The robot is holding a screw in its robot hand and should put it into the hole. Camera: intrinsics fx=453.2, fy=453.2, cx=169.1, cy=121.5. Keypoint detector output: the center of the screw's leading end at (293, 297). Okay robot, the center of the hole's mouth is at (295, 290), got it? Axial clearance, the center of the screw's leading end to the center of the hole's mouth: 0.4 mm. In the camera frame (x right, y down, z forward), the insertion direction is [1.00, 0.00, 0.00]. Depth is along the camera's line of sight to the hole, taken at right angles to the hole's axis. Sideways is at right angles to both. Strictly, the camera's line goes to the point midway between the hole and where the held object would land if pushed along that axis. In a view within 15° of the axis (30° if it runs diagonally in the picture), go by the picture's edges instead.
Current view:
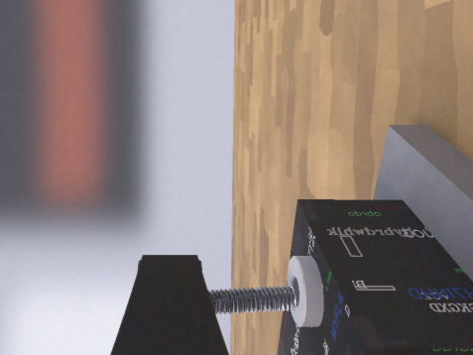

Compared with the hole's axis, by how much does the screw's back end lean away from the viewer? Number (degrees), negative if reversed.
-3
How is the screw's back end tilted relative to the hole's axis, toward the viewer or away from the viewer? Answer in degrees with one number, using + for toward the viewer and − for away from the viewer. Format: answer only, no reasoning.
3
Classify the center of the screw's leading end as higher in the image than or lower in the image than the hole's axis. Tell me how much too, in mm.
Lower, 2.2 mm
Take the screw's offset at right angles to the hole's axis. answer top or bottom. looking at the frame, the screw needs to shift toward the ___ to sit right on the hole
top
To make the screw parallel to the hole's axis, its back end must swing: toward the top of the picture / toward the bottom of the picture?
Up
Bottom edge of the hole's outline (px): (296, 304)
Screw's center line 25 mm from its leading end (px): (218, 301)
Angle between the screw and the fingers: 86 degrees
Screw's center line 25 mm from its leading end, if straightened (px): (217, 297)
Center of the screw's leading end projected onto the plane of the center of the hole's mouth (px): (294, 297)
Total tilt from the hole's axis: 4 degrees
